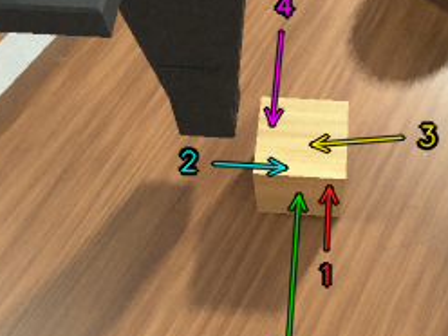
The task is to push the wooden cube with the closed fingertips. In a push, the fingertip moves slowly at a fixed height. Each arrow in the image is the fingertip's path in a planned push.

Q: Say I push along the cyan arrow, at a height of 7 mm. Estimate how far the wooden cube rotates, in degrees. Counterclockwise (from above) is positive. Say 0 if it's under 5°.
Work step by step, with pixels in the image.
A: The push goes from (213, 163) to (284, 167).
In the image, it goes mostly right.
The center of mass is at (301, 158). Projected to the push's height, it's at (301, 168).
The push's line passes through the center of mass.
Pushing right, through the center of mass, slides it with almost no turn.
Answer: 0
